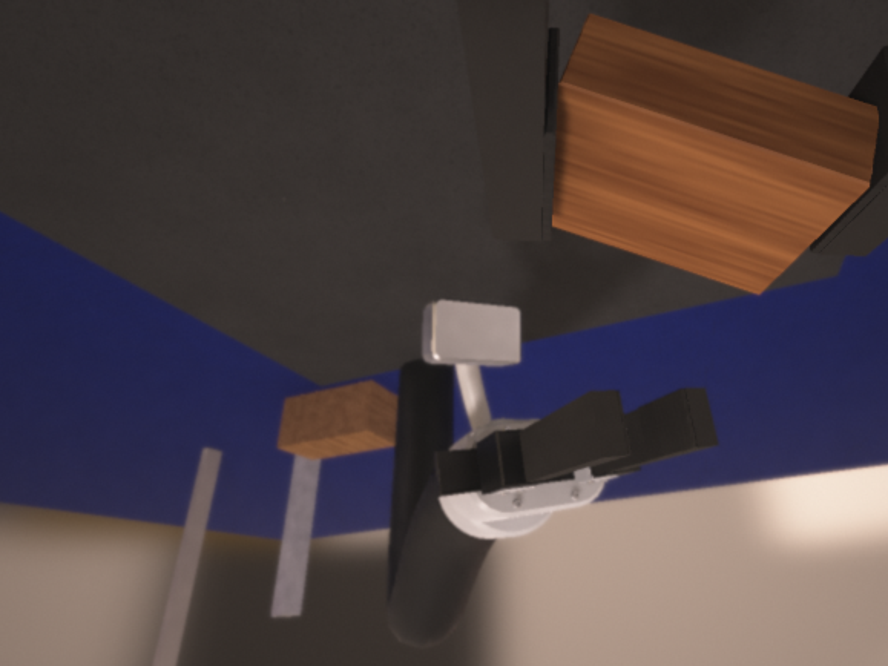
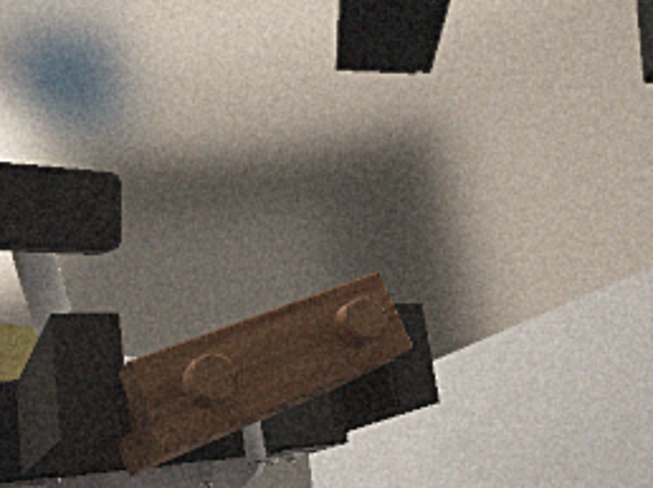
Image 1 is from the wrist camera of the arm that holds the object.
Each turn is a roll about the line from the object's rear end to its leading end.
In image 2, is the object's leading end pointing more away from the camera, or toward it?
Toward

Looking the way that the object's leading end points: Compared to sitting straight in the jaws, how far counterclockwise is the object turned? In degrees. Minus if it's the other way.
-16

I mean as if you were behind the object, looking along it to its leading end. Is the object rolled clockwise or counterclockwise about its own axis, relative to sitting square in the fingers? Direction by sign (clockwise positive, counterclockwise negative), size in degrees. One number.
16

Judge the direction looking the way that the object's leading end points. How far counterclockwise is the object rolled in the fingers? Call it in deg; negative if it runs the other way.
-16
